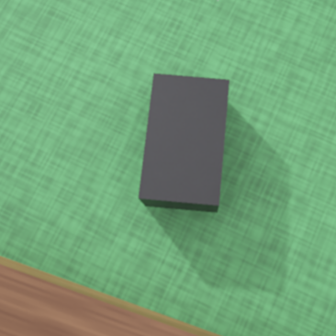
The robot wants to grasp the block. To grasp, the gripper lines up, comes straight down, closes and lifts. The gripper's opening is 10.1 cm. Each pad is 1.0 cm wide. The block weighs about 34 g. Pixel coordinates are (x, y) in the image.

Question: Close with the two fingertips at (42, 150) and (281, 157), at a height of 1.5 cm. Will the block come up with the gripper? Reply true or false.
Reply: true
